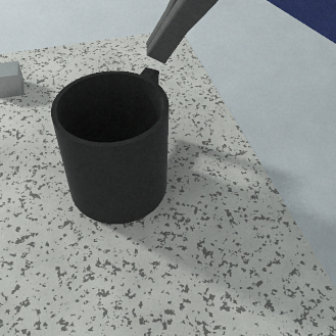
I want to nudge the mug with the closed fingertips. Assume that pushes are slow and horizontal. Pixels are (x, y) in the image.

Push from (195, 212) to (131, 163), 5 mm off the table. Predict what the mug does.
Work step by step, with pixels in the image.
In the image, it goes mostly left.
The center of mass is at (119, 148). Projected to the push's height, it's at (121, 173).
The push's line passes above the center of mass.
Pushing left, above the center of mass, turns it counterclockwise.
Answer: It slides, and turns counterclockwise by about 30° (seen from above).
